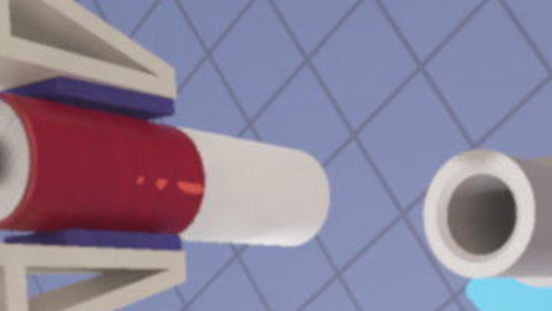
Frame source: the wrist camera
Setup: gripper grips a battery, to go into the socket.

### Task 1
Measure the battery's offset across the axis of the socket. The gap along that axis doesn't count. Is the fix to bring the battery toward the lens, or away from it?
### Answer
Toward the lens, 8.4 mm.

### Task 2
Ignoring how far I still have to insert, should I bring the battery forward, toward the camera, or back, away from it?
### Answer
I should bring it forward.

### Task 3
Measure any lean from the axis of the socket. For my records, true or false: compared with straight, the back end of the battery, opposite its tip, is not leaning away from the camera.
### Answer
True

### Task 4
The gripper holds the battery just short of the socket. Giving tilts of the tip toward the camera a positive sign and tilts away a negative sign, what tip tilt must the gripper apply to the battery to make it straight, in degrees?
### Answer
+3°

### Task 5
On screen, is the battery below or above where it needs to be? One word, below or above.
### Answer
below

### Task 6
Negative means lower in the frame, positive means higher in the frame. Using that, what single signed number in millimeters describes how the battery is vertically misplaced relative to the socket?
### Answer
-0.9 mm
